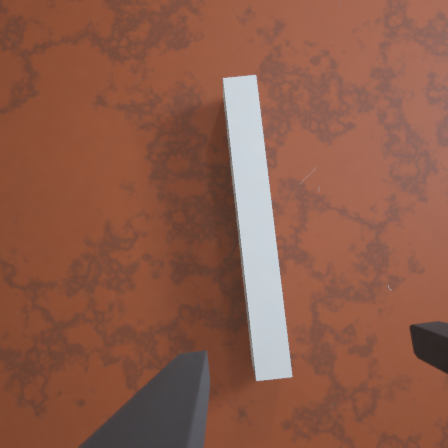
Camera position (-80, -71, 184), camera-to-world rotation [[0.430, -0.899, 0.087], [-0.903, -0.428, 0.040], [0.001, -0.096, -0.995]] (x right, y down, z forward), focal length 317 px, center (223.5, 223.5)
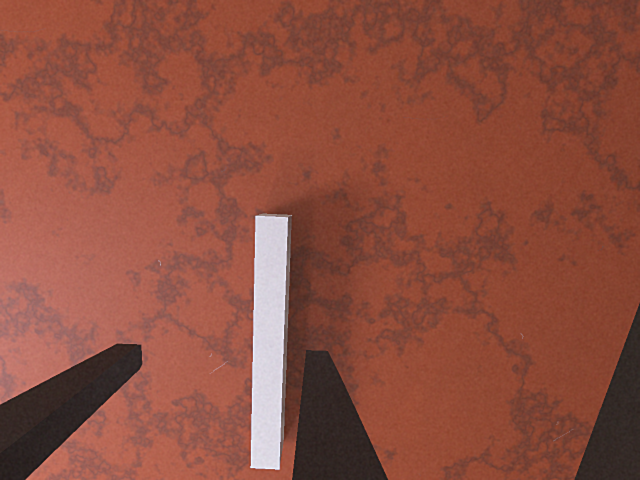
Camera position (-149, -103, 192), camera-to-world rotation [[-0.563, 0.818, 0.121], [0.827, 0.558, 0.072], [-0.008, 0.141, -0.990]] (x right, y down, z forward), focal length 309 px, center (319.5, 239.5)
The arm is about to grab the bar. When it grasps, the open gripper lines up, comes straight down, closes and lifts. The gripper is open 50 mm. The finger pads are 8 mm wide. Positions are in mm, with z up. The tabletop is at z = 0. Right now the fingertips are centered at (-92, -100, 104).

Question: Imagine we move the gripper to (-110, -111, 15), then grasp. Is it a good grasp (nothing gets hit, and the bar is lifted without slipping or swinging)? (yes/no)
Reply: yes

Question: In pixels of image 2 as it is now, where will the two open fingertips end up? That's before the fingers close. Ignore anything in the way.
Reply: (229, 242) and (315, 245)

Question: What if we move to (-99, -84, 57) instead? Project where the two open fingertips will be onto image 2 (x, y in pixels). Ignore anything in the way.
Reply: (239, 308) and (348, 312)

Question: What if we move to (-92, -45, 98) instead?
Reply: (295, 433) and (444, 438)
